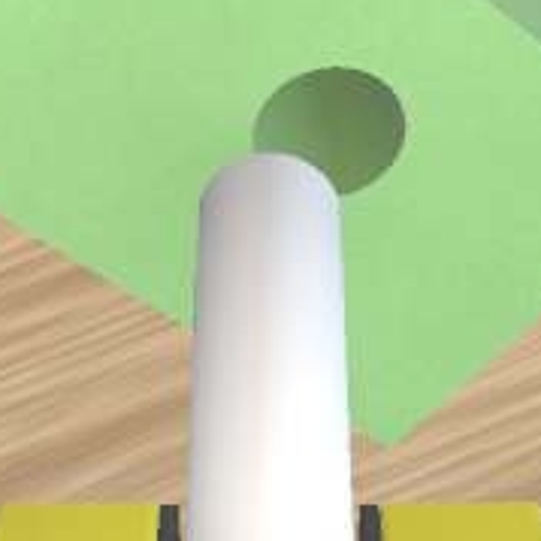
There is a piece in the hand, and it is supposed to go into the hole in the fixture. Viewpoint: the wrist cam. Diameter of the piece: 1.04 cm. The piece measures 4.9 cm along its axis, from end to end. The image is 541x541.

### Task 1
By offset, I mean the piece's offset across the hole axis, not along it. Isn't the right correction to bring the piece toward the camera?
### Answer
Yes
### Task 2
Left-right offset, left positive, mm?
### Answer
5.4 mm
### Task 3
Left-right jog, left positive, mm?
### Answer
-5.4 mm
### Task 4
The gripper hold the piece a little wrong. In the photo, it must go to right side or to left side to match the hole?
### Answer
Right side
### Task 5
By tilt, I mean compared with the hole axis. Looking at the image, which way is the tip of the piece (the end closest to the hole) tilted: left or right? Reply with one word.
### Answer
right
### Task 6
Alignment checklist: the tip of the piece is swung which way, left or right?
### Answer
right
